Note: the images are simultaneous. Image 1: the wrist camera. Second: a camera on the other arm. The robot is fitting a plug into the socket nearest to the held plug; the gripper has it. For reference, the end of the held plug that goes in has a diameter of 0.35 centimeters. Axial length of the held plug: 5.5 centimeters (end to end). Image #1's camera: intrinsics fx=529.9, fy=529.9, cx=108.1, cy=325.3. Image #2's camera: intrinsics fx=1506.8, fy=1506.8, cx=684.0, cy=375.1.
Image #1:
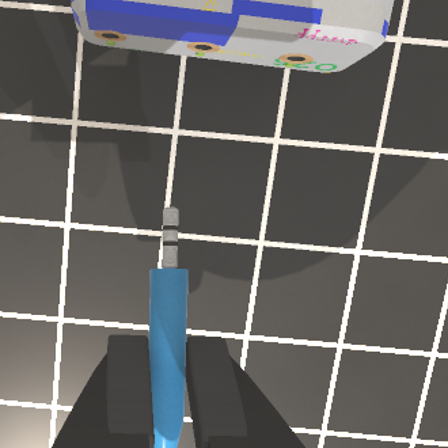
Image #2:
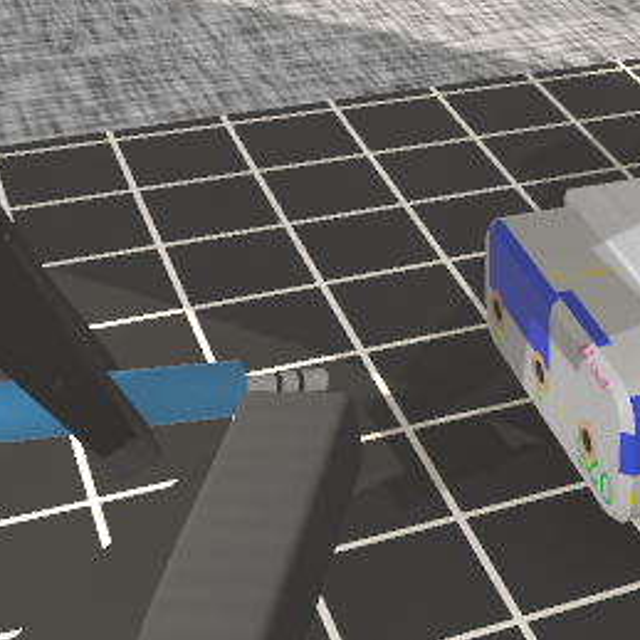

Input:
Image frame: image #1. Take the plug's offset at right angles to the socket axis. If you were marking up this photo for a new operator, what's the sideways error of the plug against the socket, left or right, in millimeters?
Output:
Left, 2.1 mm
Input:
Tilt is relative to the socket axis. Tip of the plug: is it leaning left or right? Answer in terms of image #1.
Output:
Left.
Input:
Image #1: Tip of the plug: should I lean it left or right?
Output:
Right.
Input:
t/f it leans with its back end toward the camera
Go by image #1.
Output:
true
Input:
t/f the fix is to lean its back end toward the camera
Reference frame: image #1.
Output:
false
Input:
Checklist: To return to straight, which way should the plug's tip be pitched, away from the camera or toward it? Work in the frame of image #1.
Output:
The tip should be pitched 10° toward the camera.
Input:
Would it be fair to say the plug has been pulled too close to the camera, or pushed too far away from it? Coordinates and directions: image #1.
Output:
pulled
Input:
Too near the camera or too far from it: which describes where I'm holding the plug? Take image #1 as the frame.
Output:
Too near the camera.
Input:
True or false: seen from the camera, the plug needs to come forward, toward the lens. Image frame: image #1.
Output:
False
